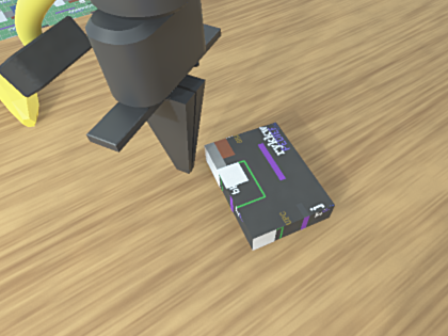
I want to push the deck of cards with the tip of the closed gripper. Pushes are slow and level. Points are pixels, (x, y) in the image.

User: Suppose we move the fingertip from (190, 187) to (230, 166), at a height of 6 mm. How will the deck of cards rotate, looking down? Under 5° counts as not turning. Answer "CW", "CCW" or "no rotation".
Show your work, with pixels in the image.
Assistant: In the image, it goes mostly right.
The center of mass is at (265, 180).
The push's line passes above the center of mass.
Pushing right, above the center of mass, turns it clockwise.
Answer: CW
